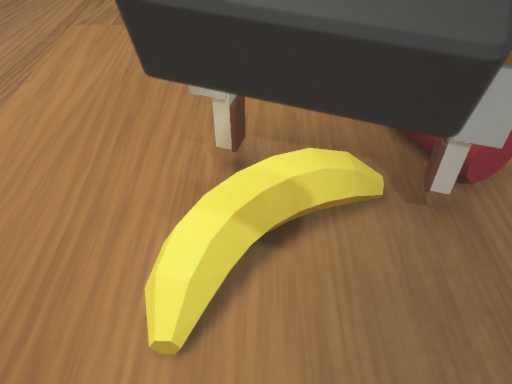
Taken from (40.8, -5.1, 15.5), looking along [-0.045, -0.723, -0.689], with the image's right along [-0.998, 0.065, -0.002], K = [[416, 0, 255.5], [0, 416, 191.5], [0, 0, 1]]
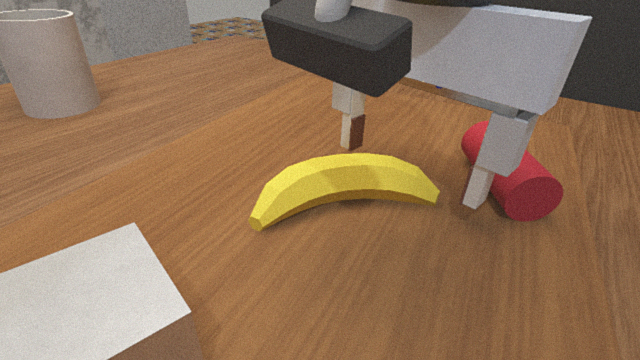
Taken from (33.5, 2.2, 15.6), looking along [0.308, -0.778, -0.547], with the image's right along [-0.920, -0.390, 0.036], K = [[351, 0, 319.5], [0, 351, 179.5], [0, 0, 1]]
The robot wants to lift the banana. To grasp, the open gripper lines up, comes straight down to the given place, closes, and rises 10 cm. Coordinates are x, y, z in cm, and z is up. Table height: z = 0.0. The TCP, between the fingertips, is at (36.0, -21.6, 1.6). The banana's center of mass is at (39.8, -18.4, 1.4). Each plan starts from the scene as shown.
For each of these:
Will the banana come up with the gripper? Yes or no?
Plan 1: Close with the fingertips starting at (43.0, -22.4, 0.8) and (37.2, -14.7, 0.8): Yes
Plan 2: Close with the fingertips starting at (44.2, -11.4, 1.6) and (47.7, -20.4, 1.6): No
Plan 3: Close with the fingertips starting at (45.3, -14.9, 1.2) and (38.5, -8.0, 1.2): No
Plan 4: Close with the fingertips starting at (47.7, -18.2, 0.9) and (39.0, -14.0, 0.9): Yes
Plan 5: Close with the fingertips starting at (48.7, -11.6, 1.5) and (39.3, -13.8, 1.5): No
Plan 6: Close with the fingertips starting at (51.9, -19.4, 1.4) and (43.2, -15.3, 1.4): No
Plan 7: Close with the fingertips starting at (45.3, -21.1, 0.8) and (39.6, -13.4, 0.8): Yes
